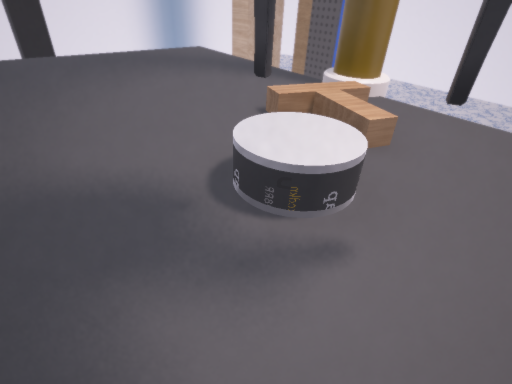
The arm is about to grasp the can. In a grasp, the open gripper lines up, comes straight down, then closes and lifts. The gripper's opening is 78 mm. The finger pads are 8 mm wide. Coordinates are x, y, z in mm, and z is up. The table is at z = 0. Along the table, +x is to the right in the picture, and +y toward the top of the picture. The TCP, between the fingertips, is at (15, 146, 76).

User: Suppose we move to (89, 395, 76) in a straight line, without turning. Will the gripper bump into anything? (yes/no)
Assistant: no
